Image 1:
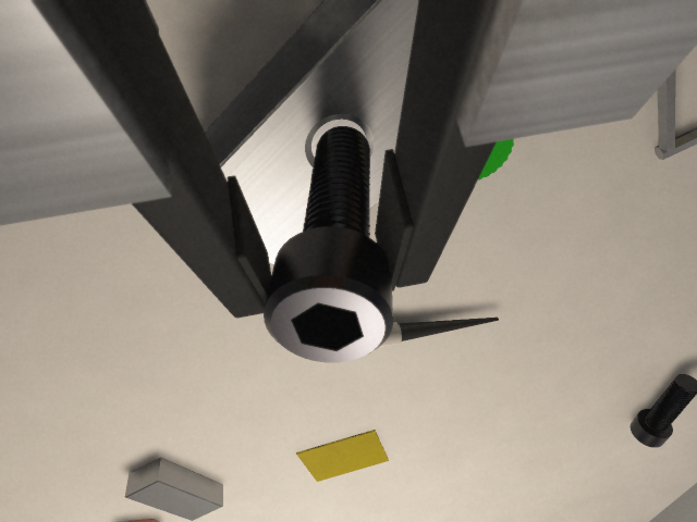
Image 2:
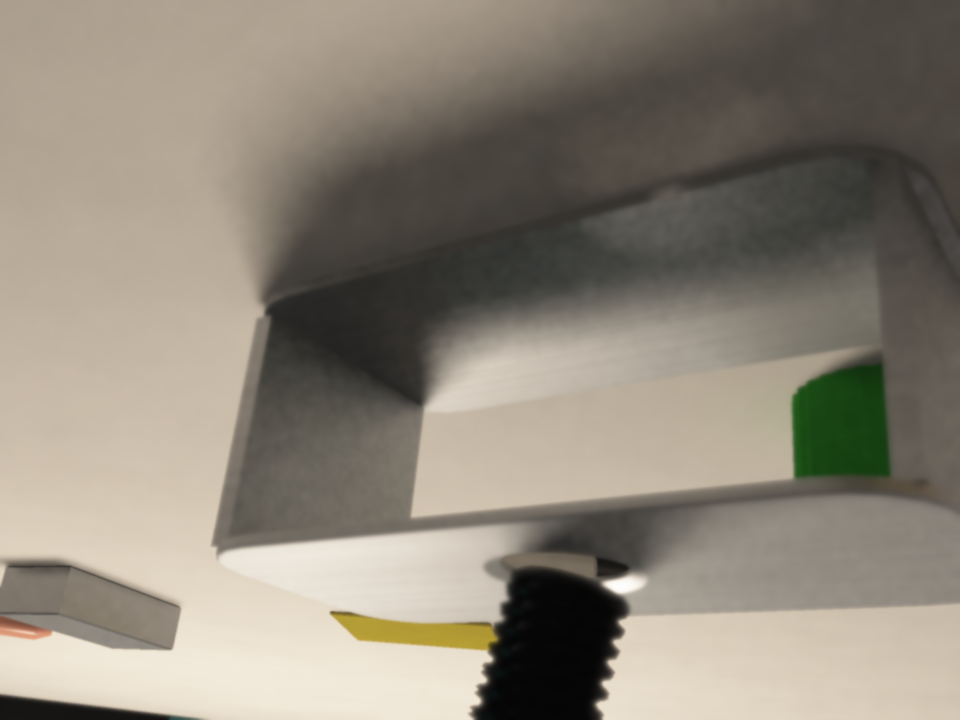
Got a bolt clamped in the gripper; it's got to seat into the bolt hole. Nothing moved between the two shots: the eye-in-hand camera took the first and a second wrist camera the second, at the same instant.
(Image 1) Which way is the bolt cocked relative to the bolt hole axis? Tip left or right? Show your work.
Tip at x=343, y=149
50 mm back along its center line: x=333, y=264
If it were straight, that would be at x=380, y=260
The difference has a component of 46.3 px left
At about 4.63 px/mm, that's 46.3 / 4.63 = 10.0 mm
Its tail end leans asin(10.0 / 50) = 12° that way, so its tip points right
Answer: right
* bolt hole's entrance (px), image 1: x=339, y=147
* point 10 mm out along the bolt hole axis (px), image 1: x=345, y=164
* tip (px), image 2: x=570, y=588
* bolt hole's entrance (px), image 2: x=564, y=574
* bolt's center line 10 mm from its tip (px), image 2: x=549, y=666
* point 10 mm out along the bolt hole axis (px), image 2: x=559, y=655
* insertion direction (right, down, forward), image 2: [0.09, -0.90, 0.42]
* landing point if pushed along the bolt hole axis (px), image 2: x=571, y=575
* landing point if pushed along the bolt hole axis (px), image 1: x=342, y=146
